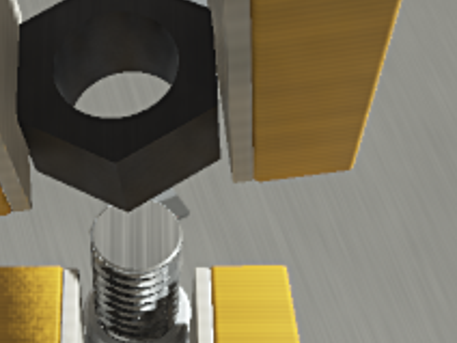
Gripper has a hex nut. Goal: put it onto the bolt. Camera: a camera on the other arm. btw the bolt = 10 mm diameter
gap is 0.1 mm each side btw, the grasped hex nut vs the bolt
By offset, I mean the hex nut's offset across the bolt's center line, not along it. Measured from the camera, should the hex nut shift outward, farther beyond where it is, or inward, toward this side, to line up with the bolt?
Outward
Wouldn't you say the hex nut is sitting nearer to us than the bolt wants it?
Yes
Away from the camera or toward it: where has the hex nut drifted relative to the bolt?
Toward it
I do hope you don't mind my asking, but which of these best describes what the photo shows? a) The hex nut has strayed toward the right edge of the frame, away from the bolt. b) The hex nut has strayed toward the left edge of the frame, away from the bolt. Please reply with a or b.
b
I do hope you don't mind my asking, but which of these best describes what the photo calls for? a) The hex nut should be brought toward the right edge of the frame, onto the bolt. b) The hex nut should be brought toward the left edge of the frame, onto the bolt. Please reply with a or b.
a
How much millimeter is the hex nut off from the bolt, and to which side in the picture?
0.7 mm to the left
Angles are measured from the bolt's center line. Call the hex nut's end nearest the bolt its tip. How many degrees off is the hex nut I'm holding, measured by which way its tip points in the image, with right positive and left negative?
6.3°
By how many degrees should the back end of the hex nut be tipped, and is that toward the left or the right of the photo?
6.3°, toward the right.
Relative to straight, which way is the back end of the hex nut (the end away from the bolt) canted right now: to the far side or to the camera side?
Camera side
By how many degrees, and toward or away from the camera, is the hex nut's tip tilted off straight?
9.5 degrees, away from the camera.
